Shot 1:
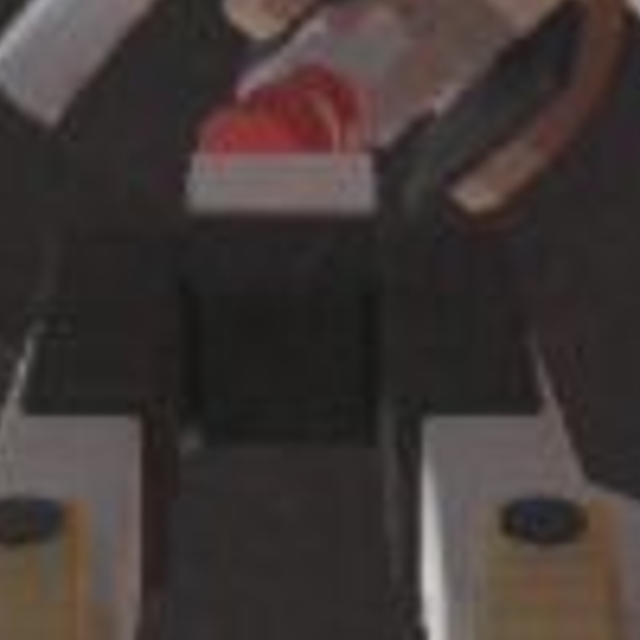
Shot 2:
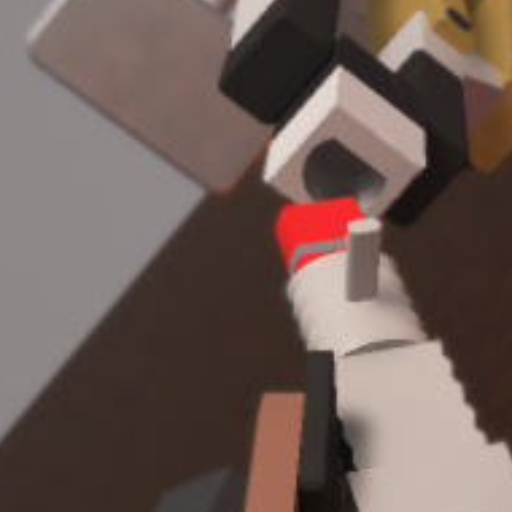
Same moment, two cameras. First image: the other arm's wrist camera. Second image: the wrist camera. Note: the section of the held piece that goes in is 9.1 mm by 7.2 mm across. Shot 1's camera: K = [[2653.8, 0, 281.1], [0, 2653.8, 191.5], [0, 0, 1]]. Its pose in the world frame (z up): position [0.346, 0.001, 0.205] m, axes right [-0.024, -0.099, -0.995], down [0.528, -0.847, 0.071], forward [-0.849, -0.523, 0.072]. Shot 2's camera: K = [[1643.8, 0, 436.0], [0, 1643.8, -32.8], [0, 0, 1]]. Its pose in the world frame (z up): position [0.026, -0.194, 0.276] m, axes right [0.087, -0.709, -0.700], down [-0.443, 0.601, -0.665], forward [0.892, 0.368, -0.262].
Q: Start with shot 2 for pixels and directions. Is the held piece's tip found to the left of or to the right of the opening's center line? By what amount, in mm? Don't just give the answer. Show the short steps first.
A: Tip at (317, 220), opening at (344, 175)
Gap along the axis ≈ 14.3 mm
Pushed straight in, it lands at (323, 165)
Its miss has a component of 21.3 px to the left
Scale that way ≈ 8.85 px/mm
Offset = 21.3 / 8.85 = 2.4 mm
Answer: left, 2.4 mm
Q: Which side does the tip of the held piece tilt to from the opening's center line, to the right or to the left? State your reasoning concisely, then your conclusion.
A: Tip at (317, 220)
30 mm back along its center line: (400, 425)
If it were straight, that would be at (300, 372)
The difference has a component of 106.1 px to the right
At about 11.3 px/mm, that's 106.1 / 11.3 = 9.4 mm
Its tail end leans asin(9.4 / 30) = 18° that way, so its tip points to the left
Answer: left
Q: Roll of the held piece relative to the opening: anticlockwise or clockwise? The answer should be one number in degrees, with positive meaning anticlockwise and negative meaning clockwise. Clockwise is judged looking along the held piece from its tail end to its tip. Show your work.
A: Across its tip, its midline runs from (277, 226) to (357, 214)
Matched to the opening, that would run from (286, 204) to (347, 236)
So it's rolled about 39° anticlockwise
Answer: +39
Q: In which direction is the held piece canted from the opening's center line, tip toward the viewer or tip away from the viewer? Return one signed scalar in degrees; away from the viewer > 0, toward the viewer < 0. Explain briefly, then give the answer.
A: Tip at (317, 220)
30 mm back along its center line: (400, 425)
If it were straight, that would be at (300, 372)
The difference has a component of 58.1 px away from the viewer
At about 9.95 px/mm, that's 58.1 / 9.95 = 5.8 mm
Its tail end leans asin(5.8 / 30) = 11° that way, so its tip points toward the viewer
Answer: -11
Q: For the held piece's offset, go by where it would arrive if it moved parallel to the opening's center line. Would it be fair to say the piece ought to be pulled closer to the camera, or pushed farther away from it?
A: pushed
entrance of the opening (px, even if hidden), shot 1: (281, 236)
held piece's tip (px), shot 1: (249, 163)
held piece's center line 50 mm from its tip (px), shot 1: (448, 1)
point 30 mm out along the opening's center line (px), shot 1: (281, 104)
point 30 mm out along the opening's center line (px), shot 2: (333, 304)
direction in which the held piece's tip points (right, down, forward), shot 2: [-0.31, -0.49, 0.82]
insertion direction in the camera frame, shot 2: [-0.02, -0.29, 0.96]
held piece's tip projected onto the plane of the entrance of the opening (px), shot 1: (246, 229)
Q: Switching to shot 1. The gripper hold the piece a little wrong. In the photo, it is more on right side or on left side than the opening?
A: Left side
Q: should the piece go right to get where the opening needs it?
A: yes
